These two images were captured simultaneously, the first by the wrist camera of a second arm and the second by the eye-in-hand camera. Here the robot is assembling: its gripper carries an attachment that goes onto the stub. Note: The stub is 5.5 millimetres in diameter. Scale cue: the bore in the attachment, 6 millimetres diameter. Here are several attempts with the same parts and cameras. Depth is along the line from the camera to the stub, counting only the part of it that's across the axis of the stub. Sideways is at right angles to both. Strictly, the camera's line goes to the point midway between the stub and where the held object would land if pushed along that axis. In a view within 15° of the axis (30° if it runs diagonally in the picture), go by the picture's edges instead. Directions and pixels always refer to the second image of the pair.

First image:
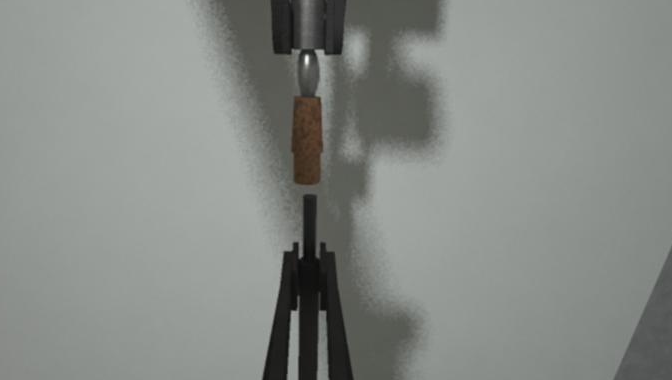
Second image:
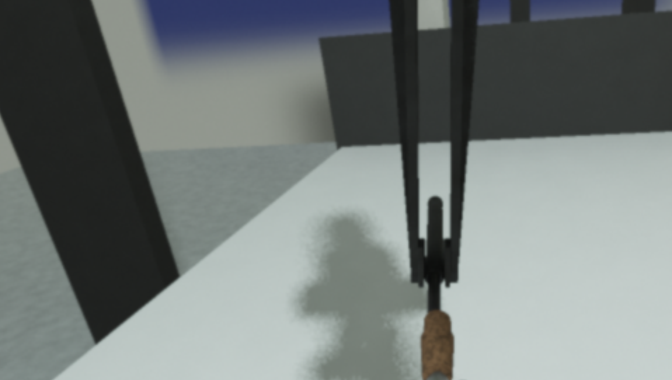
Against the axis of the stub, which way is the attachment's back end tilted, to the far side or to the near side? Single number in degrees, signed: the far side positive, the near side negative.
0

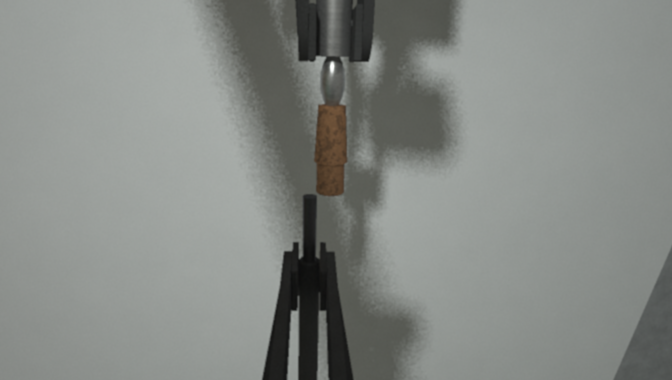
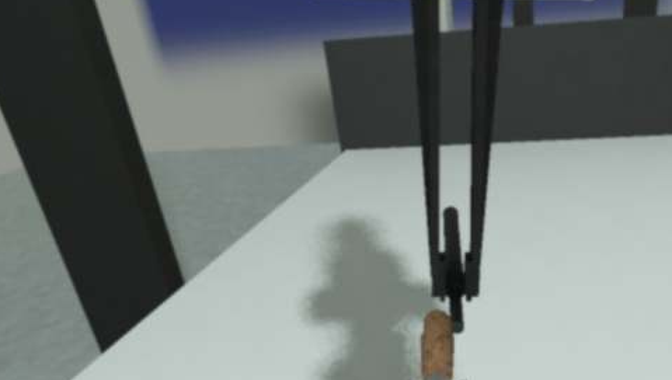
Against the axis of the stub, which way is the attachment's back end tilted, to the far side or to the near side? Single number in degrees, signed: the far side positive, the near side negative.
0
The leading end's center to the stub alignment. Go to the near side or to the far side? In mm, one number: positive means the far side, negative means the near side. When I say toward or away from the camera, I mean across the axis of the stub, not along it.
5.5

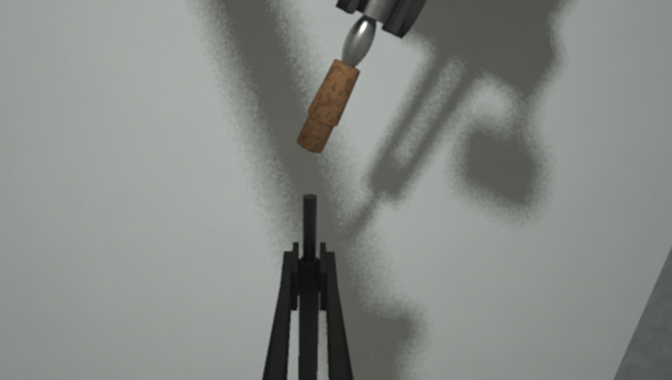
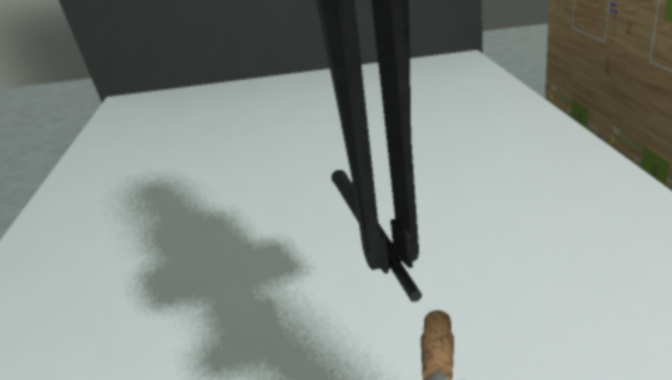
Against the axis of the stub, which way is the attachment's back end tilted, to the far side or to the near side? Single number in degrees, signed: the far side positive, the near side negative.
-18
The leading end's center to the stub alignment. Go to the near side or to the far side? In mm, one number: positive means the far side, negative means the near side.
2.7

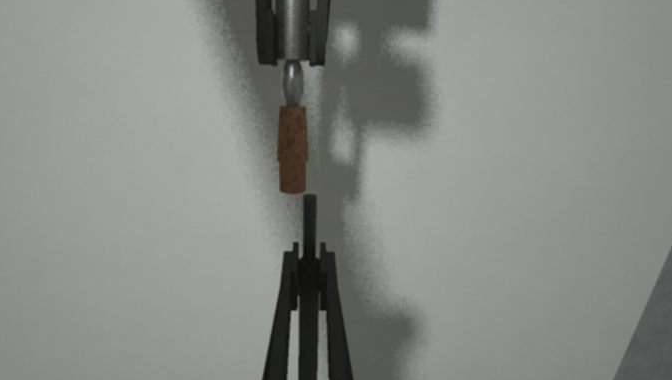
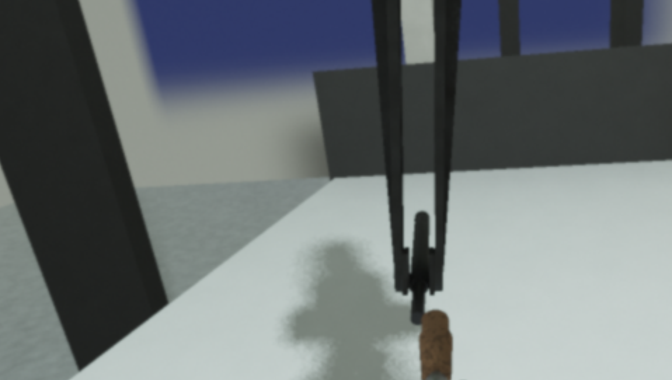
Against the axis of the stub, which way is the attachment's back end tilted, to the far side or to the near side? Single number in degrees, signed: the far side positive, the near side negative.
4
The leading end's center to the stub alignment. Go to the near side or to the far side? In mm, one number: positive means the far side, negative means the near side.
0.6
